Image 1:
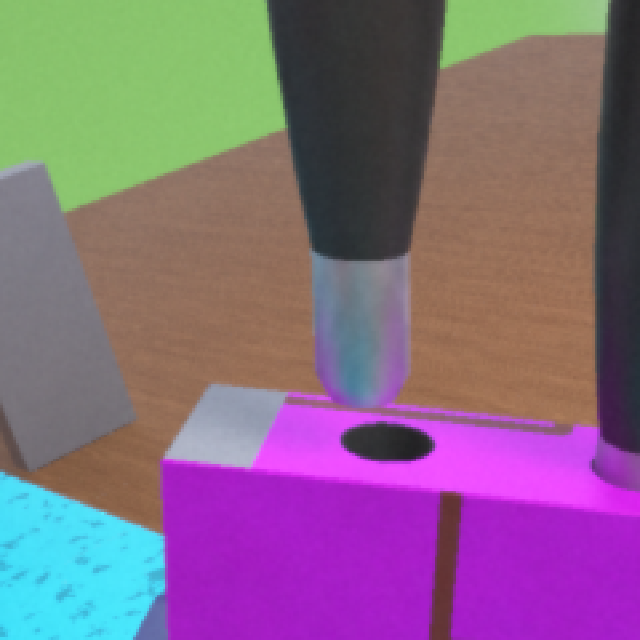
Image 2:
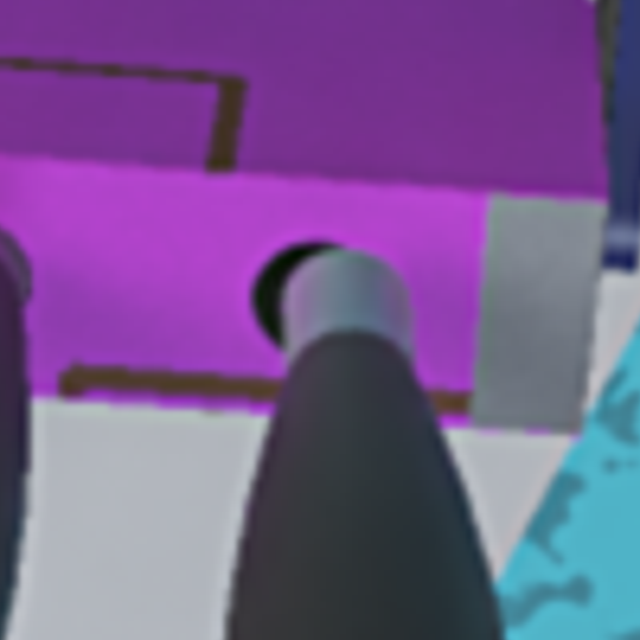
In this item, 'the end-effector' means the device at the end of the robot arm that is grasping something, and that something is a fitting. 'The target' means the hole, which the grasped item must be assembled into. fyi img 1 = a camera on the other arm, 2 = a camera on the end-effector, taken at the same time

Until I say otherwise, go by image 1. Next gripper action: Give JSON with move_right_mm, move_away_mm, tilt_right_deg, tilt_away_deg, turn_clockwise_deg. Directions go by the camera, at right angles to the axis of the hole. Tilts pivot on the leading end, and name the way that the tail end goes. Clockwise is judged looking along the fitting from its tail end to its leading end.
{"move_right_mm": 2.0, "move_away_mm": 2.9, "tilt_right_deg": 3, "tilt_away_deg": -2, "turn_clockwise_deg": 0}
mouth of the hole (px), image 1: (387, 441)
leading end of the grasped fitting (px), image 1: (363, 395)
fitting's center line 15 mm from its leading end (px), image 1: (359, 186)
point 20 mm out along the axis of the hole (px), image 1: (402, 179)
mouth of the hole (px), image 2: (316, 301)
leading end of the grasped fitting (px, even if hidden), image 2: (346, 290)
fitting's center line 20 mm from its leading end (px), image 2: (355, 478)
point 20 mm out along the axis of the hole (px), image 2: (299, 470)
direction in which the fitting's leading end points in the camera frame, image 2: [-0.05, -0.59, 0.81]
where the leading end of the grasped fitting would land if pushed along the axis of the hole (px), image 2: (349, 252)
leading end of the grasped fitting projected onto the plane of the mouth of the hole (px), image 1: (360, 456)
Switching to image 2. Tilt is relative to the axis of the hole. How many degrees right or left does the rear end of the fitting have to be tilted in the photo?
3.5° left.
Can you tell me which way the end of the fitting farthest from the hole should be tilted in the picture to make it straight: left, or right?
Left
